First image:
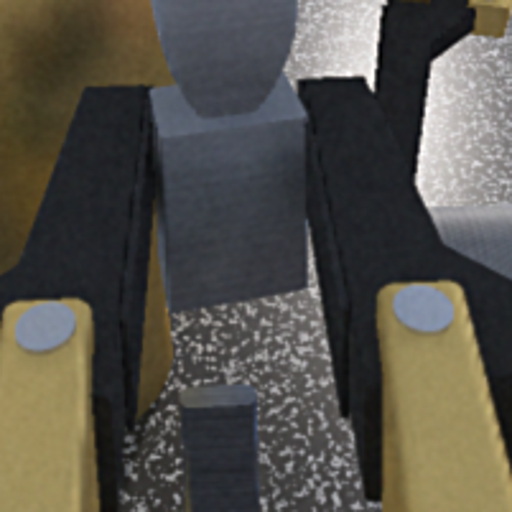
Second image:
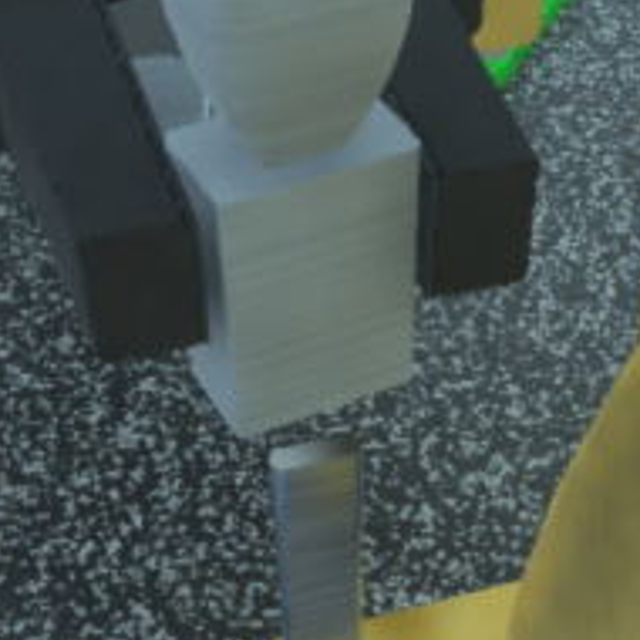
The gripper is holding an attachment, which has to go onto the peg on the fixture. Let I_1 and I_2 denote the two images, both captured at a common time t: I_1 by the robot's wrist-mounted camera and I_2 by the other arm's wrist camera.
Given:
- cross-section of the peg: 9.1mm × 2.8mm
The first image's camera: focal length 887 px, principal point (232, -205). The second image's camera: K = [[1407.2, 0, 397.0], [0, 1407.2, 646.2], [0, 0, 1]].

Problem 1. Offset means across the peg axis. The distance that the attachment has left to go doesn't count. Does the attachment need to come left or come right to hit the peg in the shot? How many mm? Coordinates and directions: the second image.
Right, 0.9 mm
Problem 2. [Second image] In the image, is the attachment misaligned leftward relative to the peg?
Yes
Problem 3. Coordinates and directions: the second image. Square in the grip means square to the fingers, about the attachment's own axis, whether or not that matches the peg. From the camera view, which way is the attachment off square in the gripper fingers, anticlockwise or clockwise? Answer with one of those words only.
anticlockwise
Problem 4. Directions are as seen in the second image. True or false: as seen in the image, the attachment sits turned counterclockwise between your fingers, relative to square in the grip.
True
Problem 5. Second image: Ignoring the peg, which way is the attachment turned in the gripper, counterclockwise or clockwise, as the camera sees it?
It's turned counterclockwise in the gripper.
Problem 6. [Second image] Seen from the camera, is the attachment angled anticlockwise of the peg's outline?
Yes
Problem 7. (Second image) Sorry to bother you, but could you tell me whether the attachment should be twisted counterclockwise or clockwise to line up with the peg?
Clockwise
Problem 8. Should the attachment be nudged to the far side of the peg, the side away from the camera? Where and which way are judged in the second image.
Yes
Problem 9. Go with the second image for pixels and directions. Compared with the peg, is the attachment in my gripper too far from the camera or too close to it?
It's too close to the camera.
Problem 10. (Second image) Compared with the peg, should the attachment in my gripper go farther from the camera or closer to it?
It should go farther from the camera.
